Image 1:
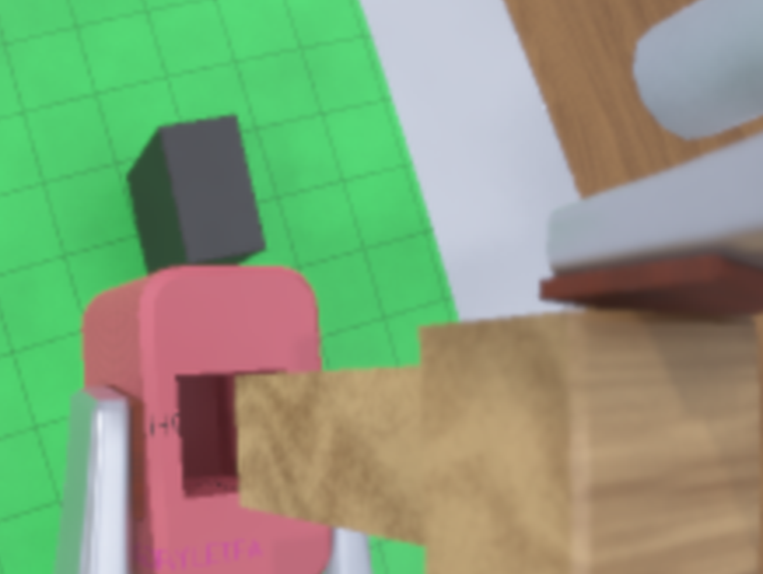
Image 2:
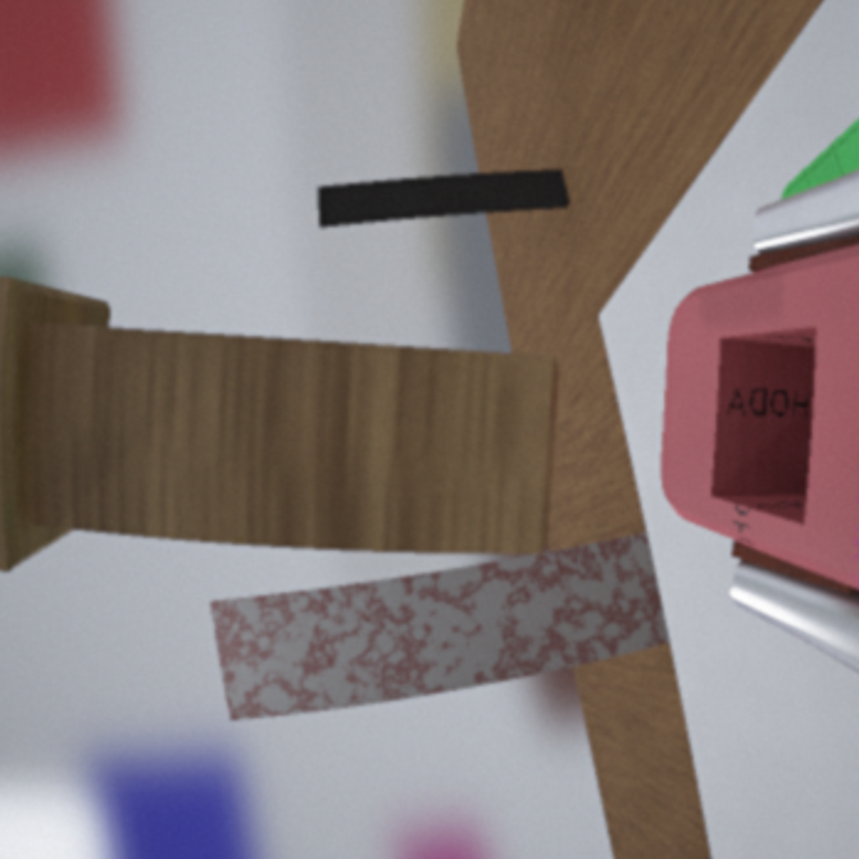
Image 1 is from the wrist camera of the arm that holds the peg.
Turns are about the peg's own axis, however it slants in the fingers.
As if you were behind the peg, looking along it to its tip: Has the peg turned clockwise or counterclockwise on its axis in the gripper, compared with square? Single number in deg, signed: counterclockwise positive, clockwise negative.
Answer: 6
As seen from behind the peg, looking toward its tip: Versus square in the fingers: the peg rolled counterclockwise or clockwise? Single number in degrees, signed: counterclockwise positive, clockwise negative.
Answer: 6
